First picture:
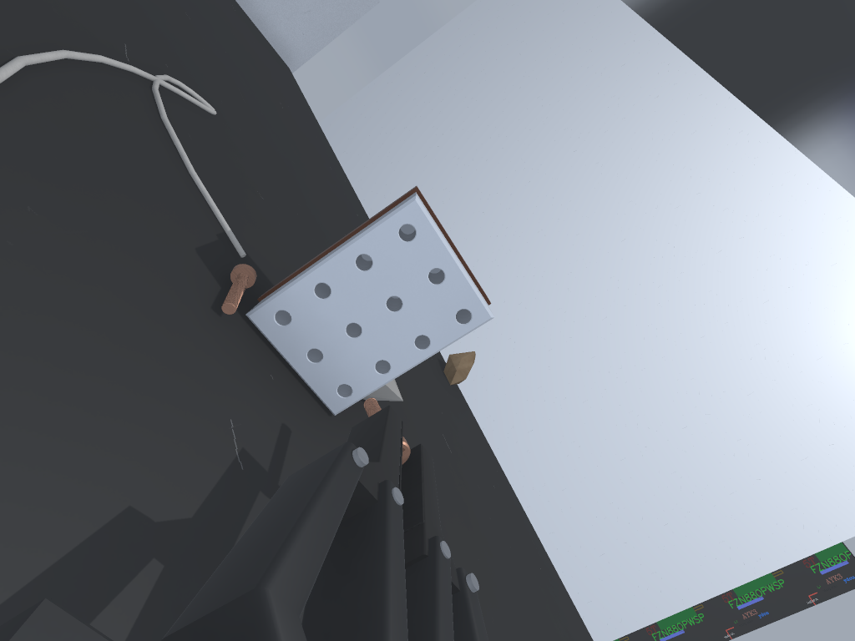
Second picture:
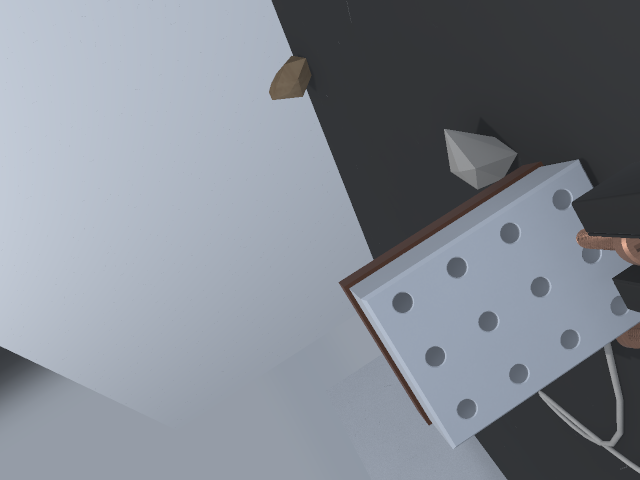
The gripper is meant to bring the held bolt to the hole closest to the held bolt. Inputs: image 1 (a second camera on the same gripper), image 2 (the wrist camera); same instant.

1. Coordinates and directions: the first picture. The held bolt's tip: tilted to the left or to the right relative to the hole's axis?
left
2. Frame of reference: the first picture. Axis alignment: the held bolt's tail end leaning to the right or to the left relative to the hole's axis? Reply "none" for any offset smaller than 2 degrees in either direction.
right
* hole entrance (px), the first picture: (382, 367)
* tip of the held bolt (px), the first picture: (370, 403)
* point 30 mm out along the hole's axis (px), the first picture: (377, 398)
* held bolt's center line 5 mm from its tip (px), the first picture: (373, 410)
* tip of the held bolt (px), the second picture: (587, 238)
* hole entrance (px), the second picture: (510, 233)
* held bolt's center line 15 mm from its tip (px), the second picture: (610, 238)
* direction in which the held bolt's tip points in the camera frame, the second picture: [0.23, -0.01, 0.97]
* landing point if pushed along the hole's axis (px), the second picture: (517, 234)
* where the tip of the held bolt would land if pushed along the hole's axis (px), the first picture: (377, 367)
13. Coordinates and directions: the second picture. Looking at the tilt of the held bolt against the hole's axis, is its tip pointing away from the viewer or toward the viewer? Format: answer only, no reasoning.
away
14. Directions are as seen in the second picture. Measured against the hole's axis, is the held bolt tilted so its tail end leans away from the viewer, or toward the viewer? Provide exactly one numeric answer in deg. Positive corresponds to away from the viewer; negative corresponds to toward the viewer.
-19
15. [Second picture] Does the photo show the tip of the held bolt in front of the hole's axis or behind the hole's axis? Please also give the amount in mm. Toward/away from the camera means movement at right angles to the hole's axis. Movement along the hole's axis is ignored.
2.8 mm behind
